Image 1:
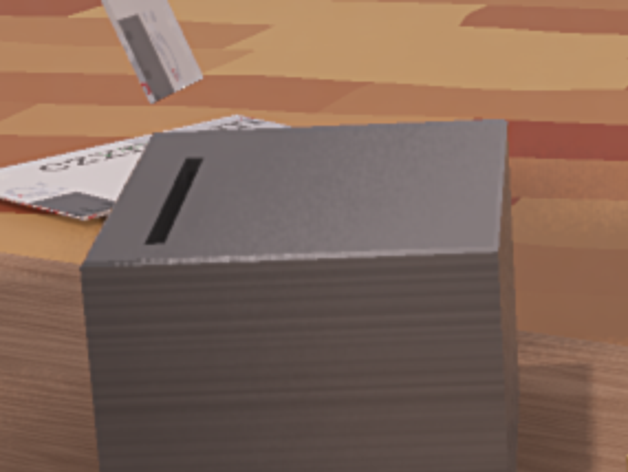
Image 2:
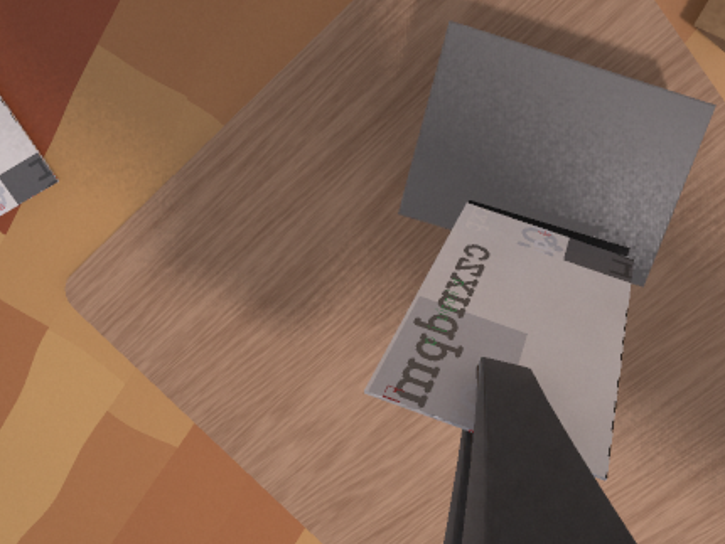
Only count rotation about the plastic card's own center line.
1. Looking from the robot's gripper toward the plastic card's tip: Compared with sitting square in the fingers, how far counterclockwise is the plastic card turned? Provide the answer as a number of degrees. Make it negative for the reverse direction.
0.0
